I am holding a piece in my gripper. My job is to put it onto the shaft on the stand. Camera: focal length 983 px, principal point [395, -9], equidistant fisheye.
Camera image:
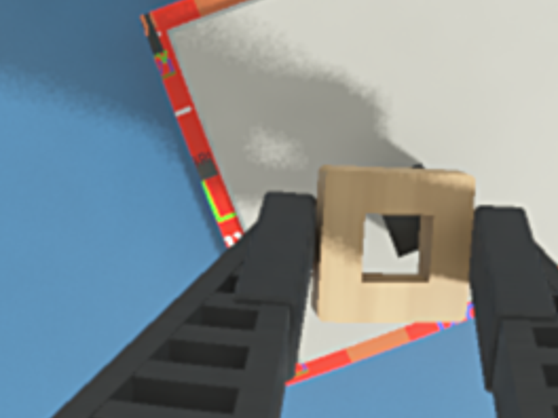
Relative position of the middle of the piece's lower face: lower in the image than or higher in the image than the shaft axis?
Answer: lower
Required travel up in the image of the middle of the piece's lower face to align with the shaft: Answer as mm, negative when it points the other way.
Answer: +1.9
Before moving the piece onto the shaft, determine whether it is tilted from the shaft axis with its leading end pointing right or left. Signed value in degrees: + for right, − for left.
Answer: -9
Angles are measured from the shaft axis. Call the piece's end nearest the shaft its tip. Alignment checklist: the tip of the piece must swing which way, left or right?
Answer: right
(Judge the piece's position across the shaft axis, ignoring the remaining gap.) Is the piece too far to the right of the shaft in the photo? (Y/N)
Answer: N
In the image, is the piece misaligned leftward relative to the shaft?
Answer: Yes
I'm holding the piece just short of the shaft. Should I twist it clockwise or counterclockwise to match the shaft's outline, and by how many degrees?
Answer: Counterclockwise, 24 degrees.
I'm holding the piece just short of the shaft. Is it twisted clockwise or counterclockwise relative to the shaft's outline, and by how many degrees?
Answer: Clockwise, 24 degrees.
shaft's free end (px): [416, 220]
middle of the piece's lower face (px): [386, 240]
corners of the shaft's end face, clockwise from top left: [376, 202], [434, 180], [455, 236], [398, 258]
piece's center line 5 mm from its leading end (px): [395, 246]
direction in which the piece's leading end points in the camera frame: [-0.25, 0.06, 0.97]
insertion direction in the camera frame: [-0.09, 0.01, 1.00]
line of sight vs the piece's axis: 18°
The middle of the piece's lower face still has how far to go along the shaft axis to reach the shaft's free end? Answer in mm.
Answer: Unclear when looking along the axis: roughly 0 to 9 mm. A side view would help.
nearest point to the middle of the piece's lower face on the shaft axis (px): [420, 227]
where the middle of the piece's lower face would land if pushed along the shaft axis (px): [383, 232]
